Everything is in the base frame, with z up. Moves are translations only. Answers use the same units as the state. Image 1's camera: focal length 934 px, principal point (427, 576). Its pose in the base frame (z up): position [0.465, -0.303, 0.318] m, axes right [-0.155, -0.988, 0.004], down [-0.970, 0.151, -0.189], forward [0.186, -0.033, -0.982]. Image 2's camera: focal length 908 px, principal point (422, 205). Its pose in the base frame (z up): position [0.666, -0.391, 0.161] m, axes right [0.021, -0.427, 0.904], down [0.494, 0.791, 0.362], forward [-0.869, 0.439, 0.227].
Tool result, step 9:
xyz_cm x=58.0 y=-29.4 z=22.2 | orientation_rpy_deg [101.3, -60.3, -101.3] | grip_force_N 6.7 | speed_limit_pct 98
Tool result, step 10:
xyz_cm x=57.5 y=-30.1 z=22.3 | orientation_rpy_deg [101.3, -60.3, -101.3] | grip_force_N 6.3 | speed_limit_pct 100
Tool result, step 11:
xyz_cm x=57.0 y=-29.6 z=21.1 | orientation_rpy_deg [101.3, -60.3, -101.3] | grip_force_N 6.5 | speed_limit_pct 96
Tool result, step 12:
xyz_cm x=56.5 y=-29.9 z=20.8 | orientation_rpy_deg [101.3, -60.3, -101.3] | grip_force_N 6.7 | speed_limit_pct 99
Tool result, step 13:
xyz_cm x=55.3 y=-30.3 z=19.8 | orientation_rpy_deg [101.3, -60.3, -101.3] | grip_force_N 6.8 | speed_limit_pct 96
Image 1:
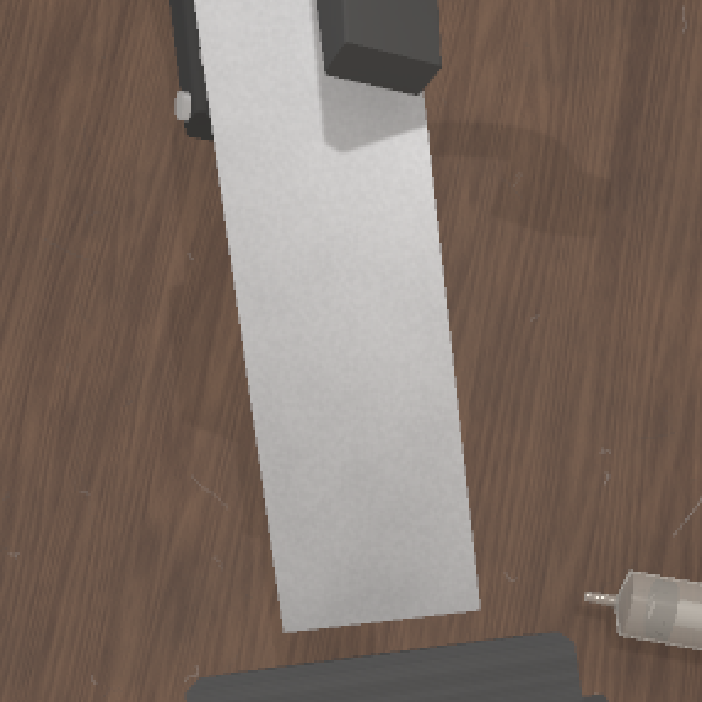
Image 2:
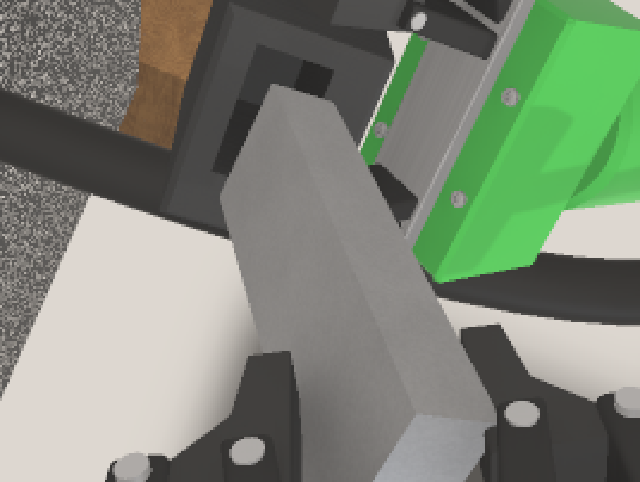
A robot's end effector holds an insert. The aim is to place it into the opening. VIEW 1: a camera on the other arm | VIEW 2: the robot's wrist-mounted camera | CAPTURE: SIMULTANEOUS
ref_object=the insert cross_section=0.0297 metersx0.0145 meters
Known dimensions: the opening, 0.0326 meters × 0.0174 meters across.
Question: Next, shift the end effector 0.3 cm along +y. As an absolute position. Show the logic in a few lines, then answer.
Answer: Now at x=55.3 y=-30.3 z=19.8
Move by x=0.0 y=0.3 z=0.0
x: 55.3 + 0.0 = 55.3
y: -30.3 + 0.3 = -30.0
z: 19.8 + 0.0 = 19.8
Answer: x=55.3 y=-30.0 z=19.8
